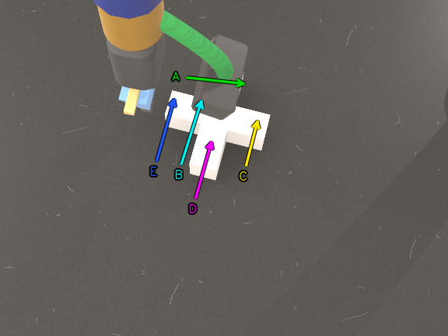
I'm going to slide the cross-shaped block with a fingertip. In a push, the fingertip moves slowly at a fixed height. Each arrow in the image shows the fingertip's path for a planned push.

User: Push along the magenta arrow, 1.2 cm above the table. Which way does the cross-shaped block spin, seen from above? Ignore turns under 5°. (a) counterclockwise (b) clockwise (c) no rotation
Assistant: c
